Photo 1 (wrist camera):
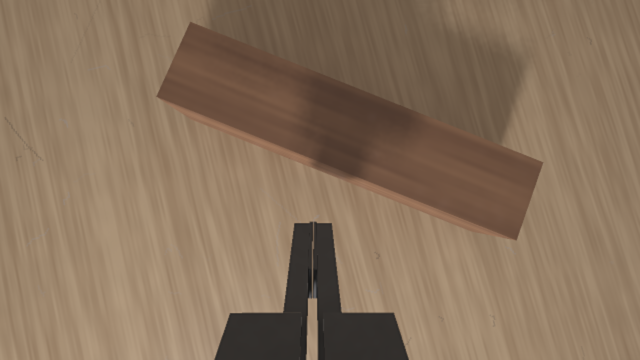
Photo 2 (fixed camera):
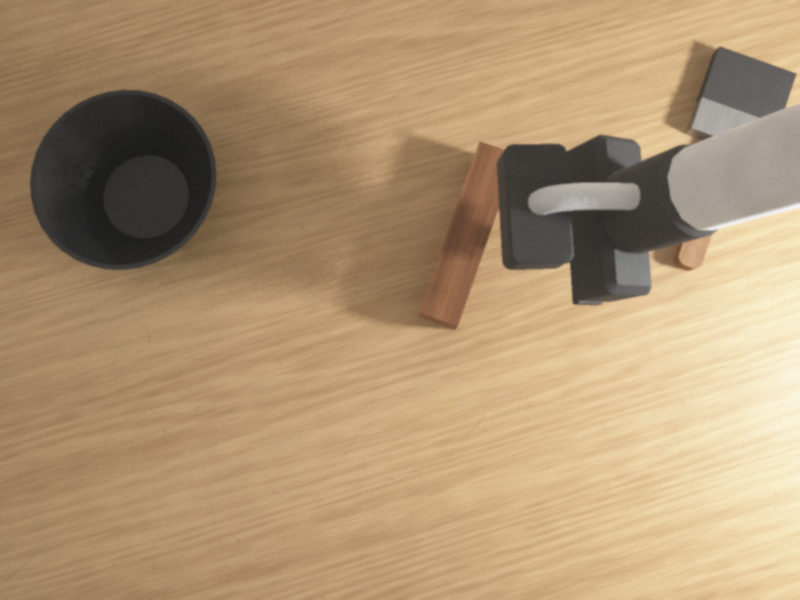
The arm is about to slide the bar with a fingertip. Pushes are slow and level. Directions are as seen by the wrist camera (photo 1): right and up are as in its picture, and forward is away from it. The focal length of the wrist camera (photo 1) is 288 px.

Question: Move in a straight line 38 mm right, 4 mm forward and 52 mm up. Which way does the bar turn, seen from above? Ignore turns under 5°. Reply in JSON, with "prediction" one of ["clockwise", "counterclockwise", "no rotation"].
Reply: {"prediction": "counterclockwise"}

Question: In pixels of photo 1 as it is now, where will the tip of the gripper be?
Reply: (414, 91)

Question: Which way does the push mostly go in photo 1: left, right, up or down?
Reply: up

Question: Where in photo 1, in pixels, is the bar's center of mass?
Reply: (346, 138)
